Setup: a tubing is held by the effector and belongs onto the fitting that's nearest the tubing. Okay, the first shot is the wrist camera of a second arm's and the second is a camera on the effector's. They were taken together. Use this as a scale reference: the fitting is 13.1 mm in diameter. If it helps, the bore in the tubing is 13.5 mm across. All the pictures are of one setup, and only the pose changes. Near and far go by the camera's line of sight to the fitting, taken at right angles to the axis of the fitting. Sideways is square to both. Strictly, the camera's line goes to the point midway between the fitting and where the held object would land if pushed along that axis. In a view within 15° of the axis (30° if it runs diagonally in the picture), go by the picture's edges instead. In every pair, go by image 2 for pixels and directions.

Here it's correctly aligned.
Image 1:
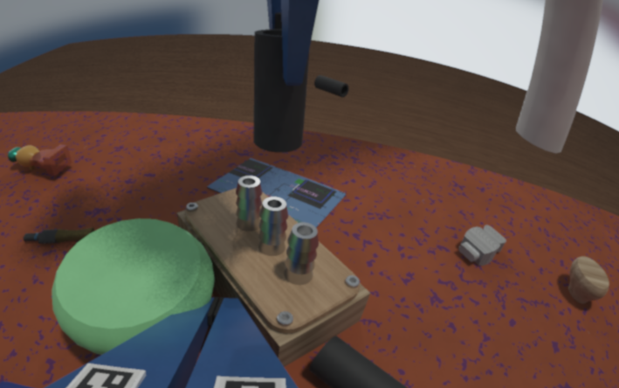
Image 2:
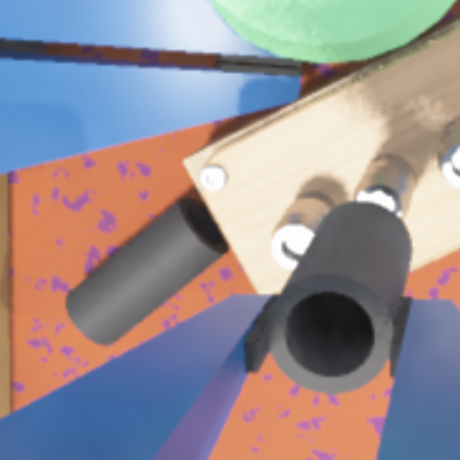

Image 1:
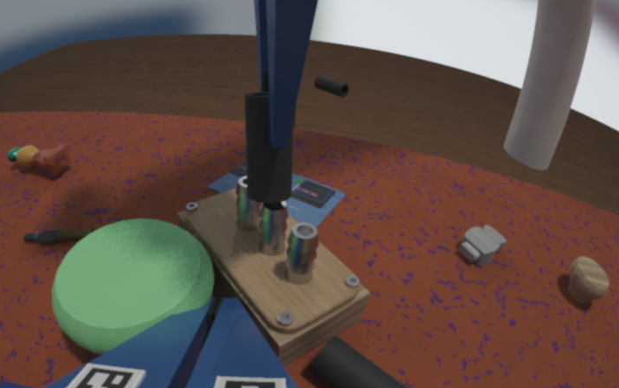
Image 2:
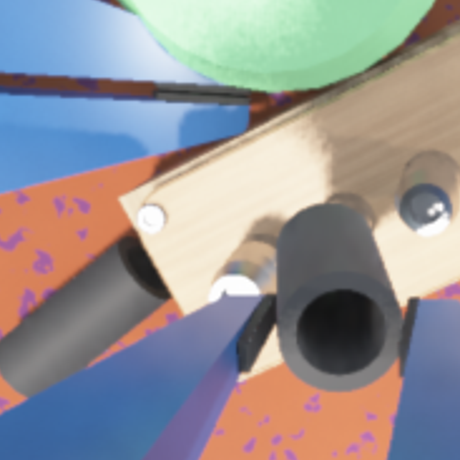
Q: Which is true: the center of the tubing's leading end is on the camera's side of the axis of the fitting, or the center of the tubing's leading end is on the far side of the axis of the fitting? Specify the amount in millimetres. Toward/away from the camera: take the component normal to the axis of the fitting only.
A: camera's side, 2 mm
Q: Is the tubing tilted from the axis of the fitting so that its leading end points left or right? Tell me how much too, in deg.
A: left, 10.3°
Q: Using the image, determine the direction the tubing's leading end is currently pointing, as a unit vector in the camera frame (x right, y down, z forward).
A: [-0.14, -0.19, 0.97]
